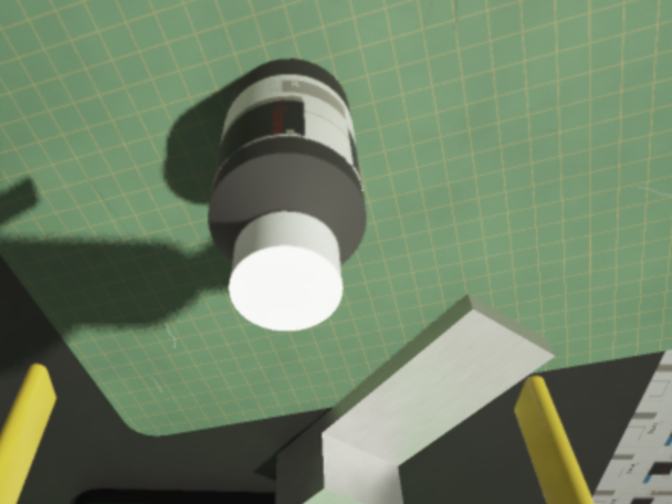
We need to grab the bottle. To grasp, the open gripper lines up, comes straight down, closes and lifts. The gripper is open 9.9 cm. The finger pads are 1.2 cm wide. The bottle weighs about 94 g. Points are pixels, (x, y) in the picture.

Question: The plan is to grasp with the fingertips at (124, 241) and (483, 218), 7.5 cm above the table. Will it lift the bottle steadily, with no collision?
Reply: Yes.
